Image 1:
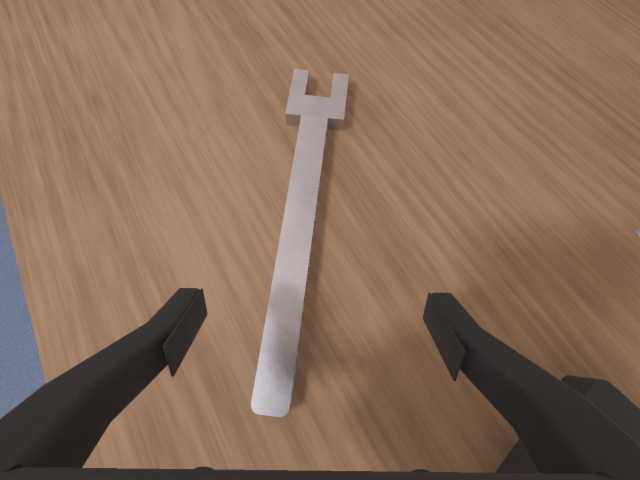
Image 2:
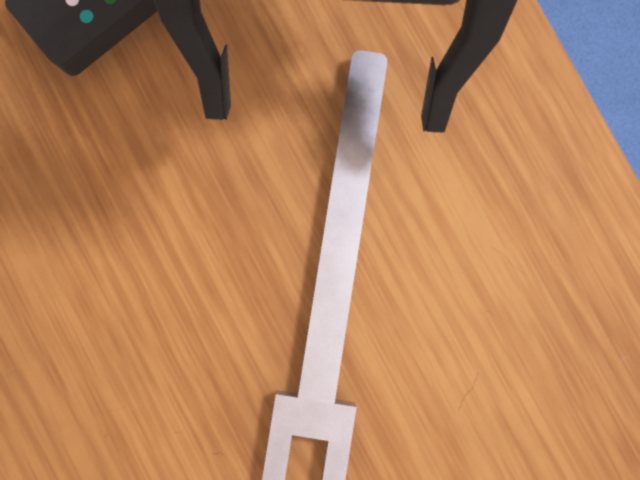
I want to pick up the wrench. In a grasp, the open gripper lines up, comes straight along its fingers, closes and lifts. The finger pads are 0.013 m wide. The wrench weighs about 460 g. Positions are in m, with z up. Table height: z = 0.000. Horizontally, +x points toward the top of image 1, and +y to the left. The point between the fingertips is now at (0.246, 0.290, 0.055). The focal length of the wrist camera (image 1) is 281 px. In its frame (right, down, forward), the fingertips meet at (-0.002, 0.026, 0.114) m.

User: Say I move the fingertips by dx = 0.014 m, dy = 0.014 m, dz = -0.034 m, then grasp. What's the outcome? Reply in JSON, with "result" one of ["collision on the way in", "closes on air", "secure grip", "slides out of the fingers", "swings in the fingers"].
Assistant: {"result": "closes on air"}

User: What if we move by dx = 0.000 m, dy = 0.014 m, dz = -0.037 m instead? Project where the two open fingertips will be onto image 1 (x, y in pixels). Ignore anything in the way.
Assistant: (204, 311) and (373, 314)
